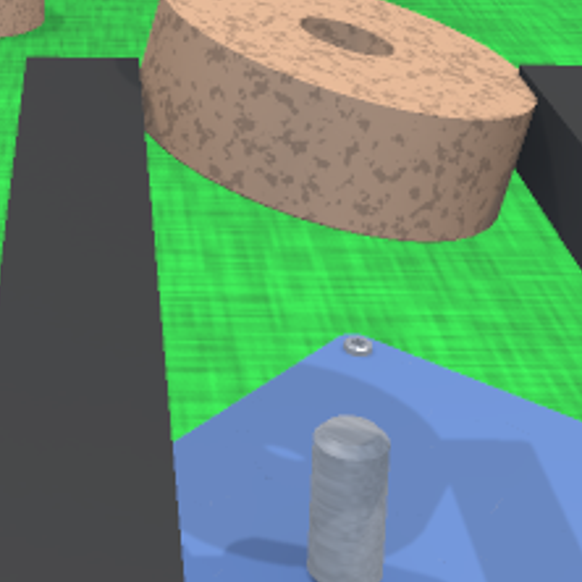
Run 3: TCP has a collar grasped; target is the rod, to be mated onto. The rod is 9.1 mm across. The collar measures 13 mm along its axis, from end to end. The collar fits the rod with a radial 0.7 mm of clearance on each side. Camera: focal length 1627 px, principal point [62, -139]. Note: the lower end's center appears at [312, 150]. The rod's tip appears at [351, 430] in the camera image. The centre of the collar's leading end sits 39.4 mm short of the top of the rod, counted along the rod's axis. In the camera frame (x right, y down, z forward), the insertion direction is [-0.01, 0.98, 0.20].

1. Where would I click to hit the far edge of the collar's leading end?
[316, 92]
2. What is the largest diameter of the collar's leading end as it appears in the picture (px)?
384
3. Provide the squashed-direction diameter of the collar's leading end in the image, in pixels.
126
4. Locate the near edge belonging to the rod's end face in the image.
[351, 445]
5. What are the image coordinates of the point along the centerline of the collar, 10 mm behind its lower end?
[338, 65]
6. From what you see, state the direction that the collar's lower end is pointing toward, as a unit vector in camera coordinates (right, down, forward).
[-0.25, 0.95, 0.21]
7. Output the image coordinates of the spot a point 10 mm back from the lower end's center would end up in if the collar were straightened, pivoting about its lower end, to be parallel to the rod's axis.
[316, 62]
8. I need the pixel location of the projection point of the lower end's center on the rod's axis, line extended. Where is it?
[368, 118]
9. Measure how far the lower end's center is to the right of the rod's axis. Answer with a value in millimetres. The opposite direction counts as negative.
-5.9
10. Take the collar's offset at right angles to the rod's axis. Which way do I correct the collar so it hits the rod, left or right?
right
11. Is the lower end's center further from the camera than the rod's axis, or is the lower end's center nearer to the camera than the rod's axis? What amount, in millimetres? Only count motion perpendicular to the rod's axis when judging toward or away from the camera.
11.0 mm nearer
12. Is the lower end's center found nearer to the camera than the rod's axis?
Yes
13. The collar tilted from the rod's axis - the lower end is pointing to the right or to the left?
Left
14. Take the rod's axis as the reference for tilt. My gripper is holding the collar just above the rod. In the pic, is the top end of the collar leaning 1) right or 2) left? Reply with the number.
1
